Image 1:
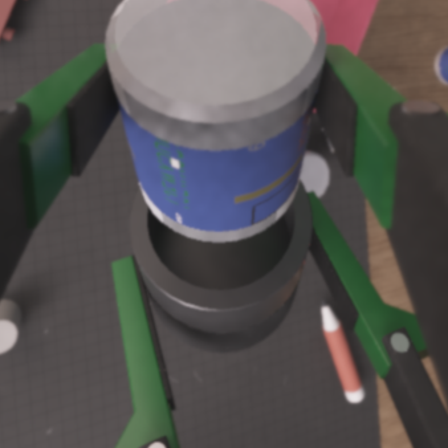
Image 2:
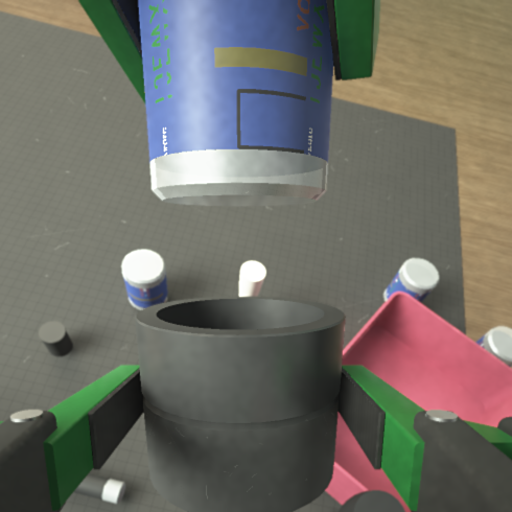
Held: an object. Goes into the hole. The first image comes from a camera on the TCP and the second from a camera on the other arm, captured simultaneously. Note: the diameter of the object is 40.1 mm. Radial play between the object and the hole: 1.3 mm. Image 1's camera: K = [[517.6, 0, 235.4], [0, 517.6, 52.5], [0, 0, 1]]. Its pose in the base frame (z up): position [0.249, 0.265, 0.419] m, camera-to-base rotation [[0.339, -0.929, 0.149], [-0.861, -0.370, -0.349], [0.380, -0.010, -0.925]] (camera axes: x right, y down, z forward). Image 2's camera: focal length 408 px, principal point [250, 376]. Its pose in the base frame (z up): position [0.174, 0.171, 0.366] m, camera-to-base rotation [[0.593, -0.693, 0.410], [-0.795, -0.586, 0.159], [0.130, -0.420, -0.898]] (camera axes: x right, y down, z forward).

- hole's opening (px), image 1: [221, 212]
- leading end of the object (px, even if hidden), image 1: [220, 166]
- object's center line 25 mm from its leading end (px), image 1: [218, 108]
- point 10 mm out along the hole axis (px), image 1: [220, 196]
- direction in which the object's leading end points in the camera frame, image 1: [-0.01, 0.67, 0.74]
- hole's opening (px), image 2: [240, 311]
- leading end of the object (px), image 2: [239, 201]
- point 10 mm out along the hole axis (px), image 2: [240, 271]
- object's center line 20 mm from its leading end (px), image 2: [239, 103]
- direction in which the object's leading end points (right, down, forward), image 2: [0.00, 0.94, 0.33]
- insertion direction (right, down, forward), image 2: [0.00, 0.94, 0.33]
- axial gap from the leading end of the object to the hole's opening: 26 mm
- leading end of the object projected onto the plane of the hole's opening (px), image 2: [240, 311]
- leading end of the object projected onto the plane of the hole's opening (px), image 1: [221, 212]
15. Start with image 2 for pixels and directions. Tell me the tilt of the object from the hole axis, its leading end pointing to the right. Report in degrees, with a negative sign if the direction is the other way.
0
